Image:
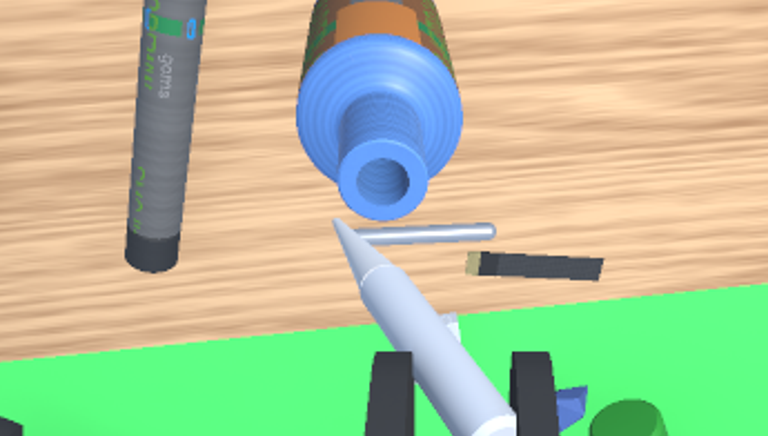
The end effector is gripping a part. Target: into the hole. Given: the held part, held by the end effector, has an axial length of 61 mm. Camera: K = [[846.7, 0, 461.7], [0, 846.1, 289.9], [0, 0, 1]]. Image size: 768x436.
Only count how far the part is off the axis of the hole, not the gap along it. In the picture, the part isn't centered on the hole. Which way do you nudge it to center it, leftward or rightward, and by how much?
Rightward, 8 mm
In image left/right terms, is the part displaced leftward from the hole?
Yes
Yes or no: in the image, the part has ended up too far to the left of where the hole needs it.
Yes
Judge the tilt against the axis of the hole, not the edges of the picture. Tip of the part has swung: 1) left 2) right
1
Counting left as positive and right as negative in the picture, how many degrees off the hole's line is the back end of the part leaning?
-20°
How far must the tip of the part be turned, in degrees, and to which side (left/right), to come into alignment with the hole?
20 degrees, right
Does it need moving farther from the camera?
No.
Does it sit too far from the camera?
Yes.
